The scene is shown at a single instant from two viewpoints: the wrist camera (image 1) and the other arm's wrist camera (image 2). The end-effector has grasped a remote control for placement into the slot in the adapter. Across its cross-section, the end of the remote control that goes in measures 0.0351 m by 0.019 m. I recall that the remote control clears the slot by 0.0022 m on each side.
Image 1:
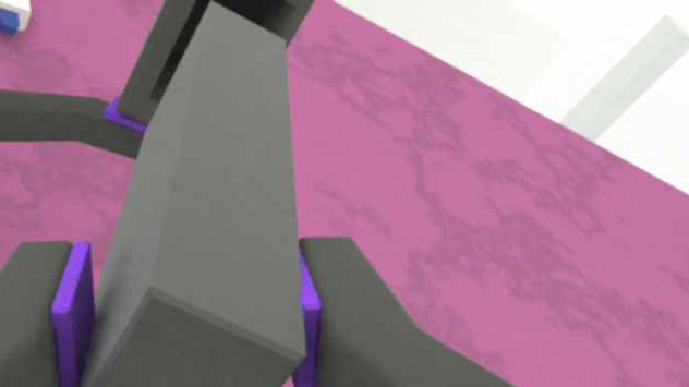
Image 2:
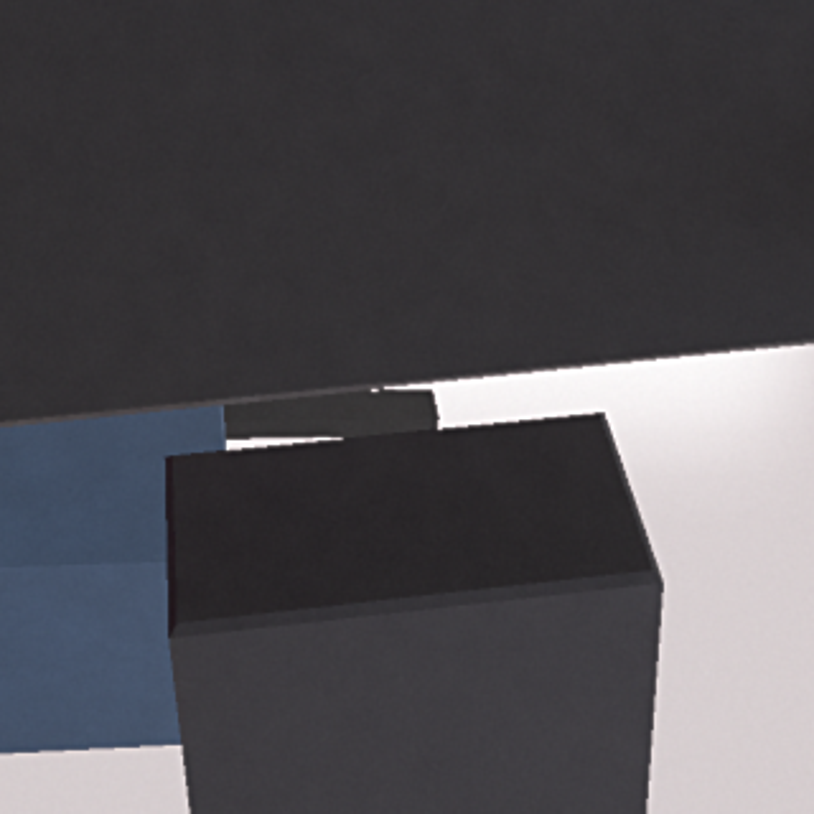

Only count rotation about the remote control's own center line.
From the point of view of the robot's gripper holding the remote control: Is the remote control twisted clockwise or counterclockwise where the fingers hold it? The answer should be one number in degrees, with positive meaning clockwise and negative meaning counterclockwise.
27.1
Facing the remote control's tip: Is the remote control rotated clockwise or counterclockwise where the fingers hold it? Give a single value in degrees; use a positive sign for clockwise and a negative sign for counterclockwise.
-27.1
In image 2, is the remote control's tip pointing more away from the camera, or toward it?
toward
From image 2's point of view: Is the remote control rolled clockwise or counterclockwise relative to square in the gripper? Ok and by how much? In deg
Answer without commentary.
counterclockwise, 27.1°
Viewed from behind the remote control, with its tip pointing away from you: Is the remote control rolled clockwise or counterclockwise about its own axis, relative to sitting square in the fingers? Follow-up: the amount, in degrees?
clockwise, 27.1°
